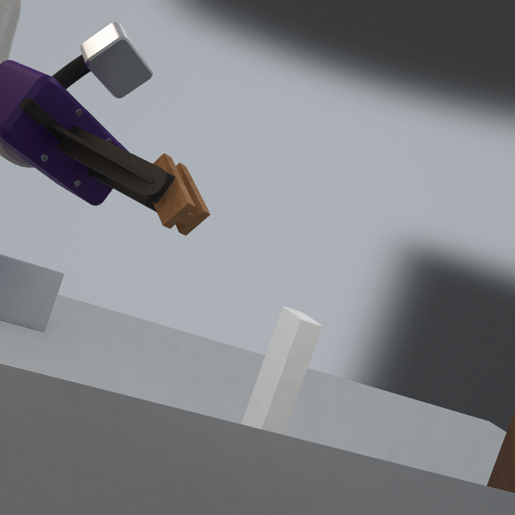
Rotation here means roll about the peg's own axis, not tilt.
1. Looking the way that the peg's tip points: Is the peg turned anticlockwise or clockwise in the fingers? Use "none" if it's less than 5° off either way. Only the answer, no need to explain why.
Clockwise
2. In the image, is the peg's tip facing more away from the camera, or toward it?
Toward
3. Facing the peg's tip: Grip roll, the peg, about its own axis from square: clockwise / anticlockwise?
Anticlockwise
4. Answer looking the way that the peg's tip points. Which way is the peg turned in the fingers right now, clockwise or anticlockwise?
Clockwise
